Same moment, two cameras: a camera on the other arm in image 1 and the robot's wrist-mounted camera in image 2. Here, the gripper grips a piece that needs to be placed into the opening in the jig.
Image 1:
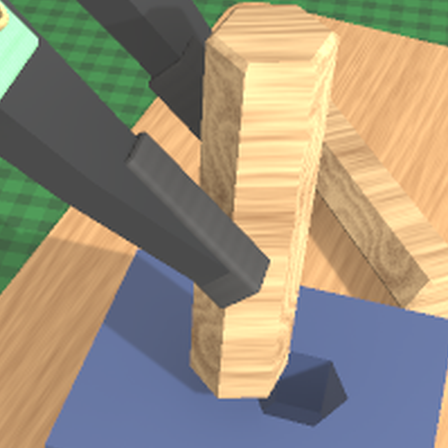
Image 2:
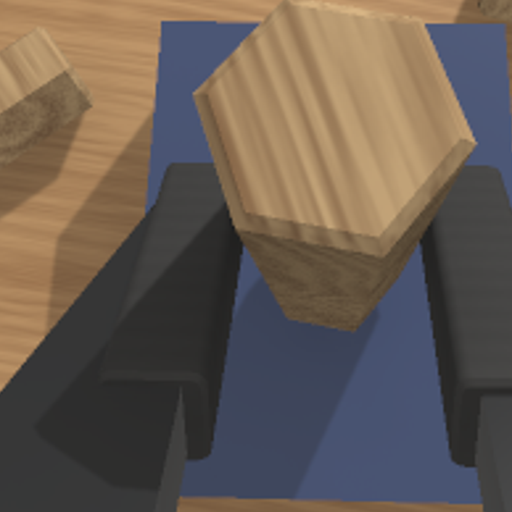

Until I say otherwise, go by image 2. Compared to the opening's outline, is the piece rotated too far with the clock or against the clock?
against

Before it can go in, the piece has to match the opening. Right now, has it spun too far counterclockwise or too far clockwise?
counterclockwise

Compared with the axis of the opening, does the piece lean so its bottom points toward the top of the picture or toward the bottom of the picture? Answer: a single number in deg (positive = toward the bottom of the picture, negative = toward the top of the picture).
0.0

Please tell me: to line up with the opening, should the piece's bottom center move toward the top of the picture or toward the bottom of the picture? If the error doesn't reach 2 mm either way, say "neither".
Up

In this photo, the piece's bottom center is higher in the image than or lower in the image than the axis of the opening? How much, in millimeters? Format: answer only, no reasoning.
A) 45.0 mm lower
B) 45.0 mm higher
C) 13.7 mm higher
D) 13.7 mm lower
D
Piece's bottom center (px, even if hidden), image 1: [238, 367]
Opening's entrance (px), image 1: [298, 386]
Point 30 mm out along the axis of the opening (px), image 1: [314, 293]
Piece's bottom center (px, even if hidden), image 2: [331, 267]
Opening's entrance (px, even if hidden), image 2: [326, 187]
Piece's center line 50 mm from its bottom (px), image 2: [331, 206]
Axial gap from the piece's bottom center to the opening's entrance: 2.6 mm
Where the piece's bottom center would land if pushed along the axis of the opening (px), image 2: [331, 269]
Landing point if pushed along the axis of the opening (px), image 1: [237, 374]

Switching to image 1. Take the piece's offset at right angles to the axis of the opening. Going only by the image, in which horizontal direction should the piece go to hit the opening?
Rightward

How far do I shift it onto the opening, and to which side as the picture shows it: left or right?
13.7 mm to the right
